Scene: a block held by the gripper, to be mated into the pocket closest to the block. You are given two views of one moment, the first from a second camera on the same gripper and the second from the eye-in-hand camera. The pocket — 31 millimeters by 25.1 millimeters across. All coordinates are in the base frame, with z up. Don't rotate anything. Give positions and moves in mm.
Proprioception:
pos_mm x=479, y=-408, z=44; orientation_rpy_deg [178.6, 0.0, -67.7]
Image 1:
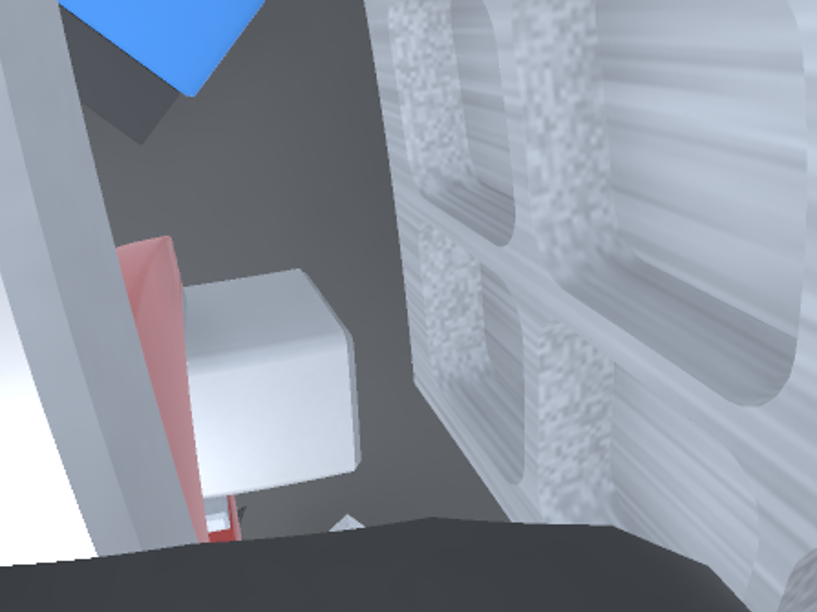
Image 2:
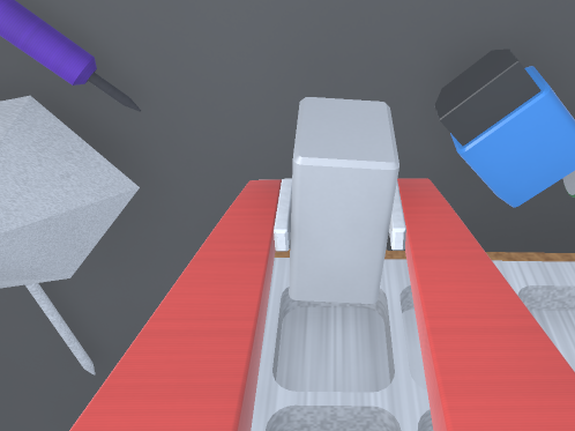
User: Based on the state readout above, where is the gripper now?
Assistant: x=479, y=-408, z=44
